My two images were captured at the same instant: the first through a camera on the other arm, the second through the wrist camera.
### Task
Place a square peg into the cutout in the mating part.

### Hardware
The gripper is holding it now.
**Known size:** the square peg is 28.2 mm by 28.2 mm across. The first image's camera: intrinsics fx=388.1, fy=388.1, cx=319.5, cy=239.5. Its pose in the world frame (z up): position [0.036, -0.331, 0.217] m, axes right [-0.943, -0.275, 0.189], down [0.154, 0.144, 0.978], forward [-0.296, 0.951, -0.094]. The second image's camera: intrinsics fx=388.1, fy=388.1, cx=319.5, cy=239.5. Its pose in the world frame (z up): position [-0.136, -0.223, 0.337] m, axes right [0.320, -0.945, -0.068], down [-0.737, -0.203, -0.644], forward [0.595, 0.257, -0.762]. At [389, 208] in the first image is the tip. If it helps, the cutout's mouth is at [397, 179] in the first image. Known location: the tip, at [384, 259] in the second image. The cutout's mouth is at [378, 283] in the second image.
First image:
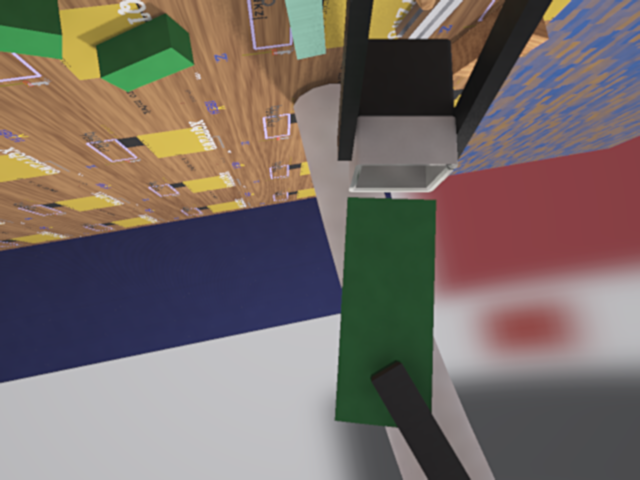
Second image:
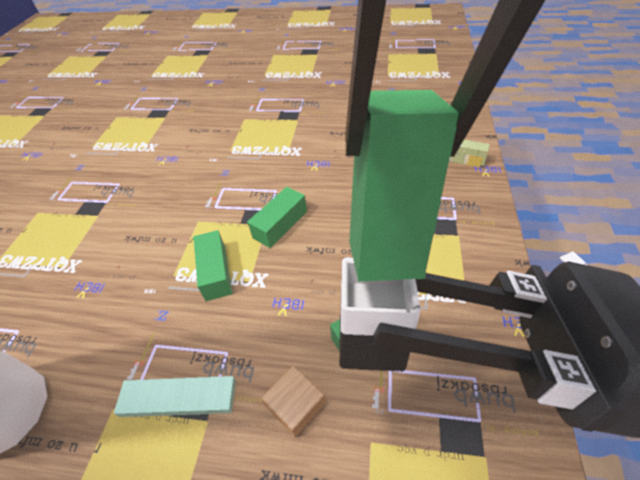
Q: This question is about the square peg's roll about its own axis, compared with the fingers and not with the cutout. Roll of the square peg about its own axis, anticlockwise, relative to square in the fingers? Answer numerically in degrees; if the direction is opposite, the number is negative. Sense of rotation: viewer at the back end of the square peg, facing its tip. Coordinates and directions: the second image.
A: 5

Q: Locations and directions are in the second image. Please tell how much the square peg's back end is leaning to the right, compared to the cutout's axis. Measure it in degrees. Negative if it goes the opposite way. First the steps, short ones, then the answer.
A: Tip at [384, 259]
50 mm back along its center line: [397, 153]
If it were straight, that would be at [398, 157]
The difference has a component of 1.1 px to the left
At about 2.75 px/mm, that's 1.1 / 2.75 = 0.4 mm
Its back end leans asin(0.4 / 50) = 0° that way
=> 0

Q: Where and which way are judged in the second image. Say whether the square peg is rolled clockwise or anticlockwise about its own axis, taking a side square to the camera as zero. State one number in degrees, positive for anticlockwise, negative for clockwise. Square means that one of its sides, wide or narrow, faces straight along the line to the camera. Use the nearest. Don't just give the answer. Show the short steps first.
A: Across its tip, its midline runs from [353, 260] to [415, 258]
Square to the camera, that would run from [353, 255] to [416, 263]
So it's rolled about 16° anticlockwise
=> 16

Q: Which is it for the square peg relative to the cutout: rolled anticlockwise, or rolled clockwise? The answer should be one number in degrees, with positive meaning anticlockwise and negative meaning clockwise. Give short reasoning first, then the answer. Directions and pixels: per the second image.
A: Across its tip, its midline runs from [353, 260] to [415, 258]
Matched to the cutout, that would run from [352, 258] to [416, 260]
So it's rolled about 7° anticlockwise
=> 7

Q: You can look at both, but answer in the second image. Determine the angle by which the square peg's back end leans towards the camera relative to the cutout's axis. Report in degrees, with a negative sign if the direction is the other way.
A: -4

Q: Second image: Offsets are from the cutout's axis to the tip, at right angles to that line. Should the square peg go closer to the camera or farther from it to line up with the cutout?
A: Closer

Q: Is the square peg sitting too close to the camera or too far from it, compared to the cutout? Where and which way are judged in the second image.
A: Too far
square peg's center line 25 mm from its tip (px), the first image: [386, 278]
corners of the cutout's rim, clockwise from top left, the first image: [363, 166], [450, 166], [426, 190], [355, 190]
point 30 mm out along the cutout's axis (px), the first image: [400, 261]
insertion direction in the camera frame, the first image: [0.00, -0.99, 0.15]
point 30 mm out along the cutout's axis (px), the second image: [385, 231]
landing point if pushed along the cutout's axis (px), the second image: [382, 277]
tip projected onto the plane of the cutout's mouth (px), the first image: [388, 178]

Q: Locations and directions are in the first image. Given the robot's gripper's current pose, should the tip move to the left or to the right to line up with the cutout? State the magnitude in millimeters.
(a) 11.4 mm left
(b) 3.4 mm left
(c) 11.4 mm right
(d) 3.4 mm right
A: d
